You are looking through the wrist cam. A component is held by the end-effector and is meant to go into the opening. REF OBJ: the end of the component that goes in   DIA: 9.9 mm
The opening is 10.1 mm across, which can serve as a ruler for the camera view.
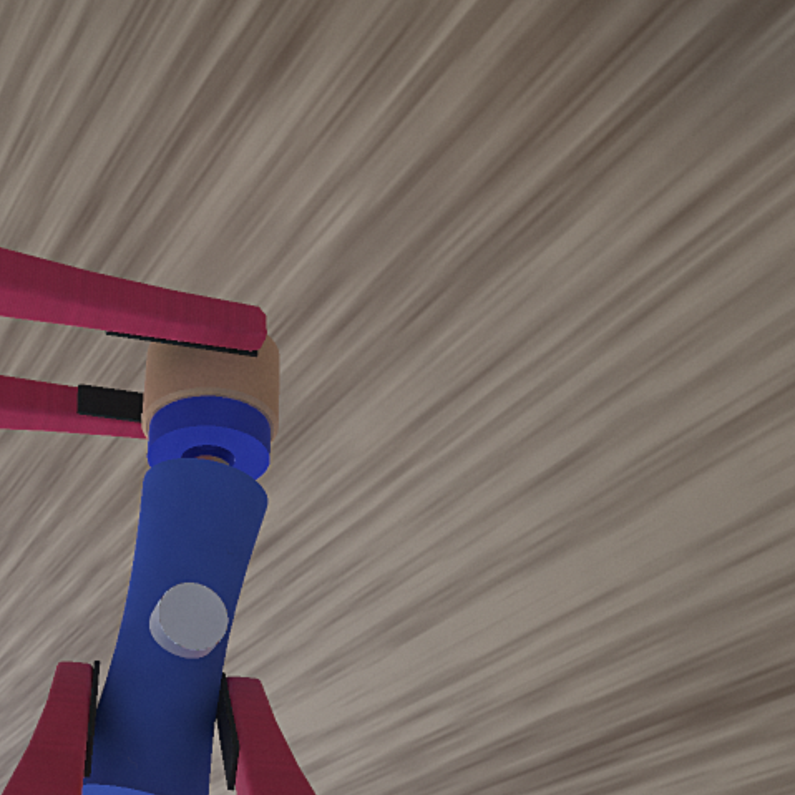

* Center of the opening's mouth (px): (208, 459)
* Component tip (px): (210, 466)
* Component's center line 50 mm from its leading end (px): (151, 736)
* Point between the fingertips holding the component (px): (157, 685)
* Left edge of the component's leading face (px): (190, 463)
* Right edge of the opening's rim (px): (235, 460)
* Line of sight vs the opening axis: 58°
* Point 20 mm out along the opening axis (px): (203, 554)
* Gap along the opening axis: 9.5 mm
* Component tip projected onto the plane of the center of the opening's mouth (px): (212, 421)
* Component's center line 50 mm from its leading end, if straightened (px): (198, 743)
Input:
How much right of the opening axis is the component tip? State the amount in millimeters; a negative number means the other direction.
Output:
0.6
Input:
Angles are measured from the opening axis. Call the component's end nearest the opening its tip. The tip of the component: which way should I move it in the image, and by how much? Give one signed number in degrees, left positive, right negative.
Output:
8°
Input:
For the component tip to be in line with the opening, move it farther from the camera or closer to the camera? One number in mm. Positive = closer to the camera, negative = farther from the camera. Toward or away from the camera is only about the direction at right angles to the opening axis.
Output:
-12.9
